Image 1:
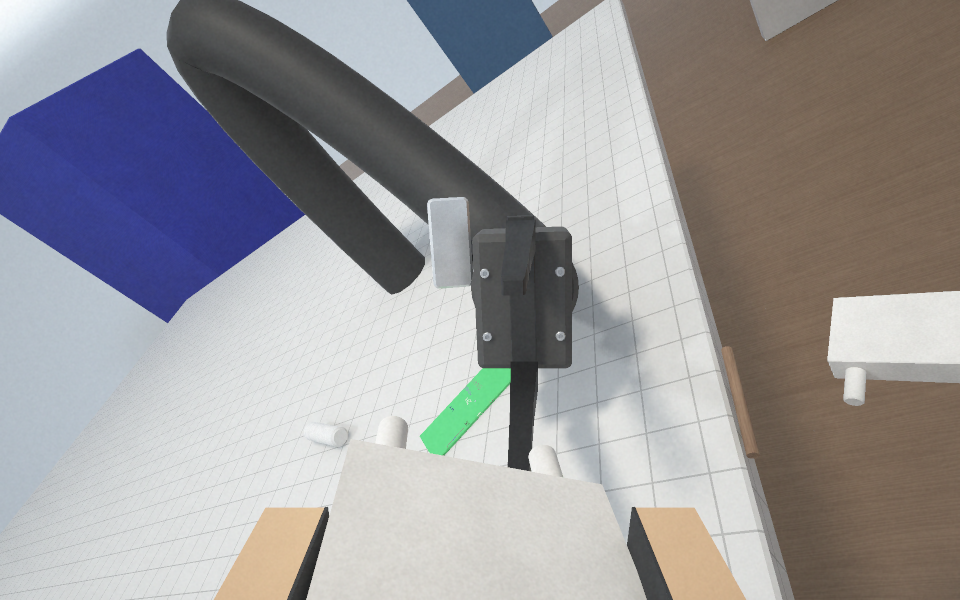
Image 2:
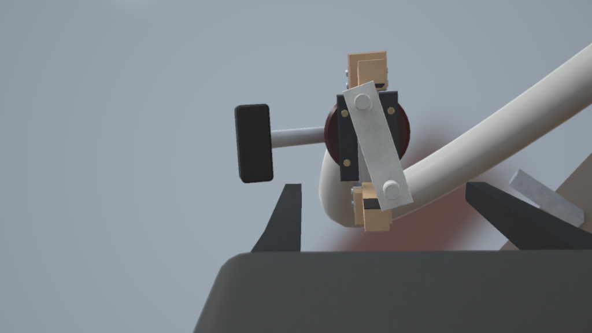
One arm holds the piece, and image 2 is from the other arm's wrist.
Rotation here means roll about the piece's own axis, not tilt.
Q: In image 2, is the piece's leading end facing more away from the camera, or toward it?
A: toward

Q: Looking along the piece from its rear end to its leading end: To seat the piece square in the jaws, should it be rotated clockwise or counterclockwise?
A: counterclockwise
